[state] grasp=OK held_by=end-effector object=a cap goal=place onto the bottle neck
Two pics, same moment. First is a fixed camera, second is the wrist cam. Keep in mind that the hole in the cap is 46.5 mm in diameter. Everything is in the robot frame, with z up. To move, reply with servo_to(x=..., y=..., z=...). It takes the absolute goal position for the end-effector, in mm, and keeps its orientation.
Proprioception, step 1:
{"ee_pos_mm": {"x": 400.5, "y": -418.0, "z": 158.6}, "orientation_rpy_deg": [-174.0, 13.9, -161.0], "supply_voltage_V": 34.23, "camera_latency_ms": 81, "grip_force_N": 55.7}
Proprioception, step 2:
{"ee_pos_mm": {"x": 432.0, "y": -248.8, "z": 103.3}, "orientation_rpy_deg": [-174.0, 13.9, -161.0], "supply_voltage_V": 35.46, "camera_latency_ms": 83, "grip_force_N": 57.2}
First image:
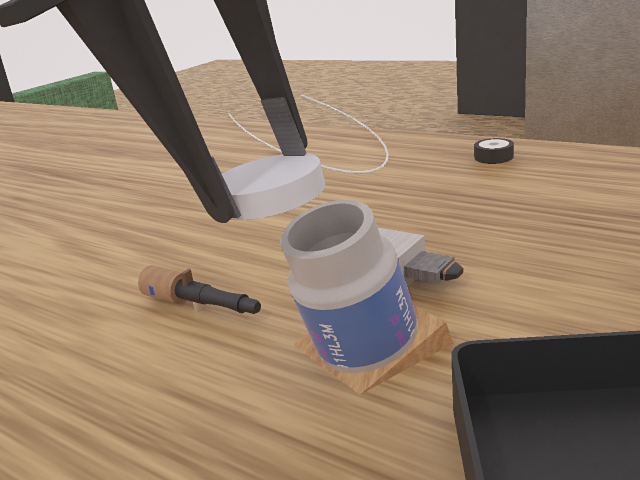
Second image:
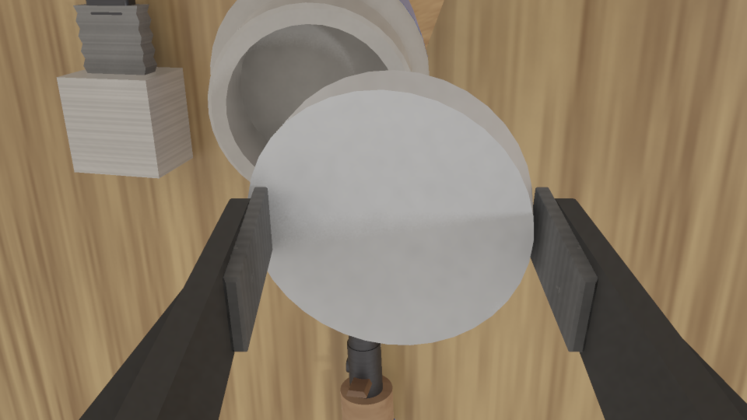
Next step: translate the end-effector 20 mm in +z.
servo_to(x=432.0, y=-248.8, z=123.3)

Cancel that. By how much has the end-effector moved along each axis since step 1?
{"x": 31.5, "y": 169.2, "z": -55.3}

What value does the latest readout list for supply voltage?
35.46 V
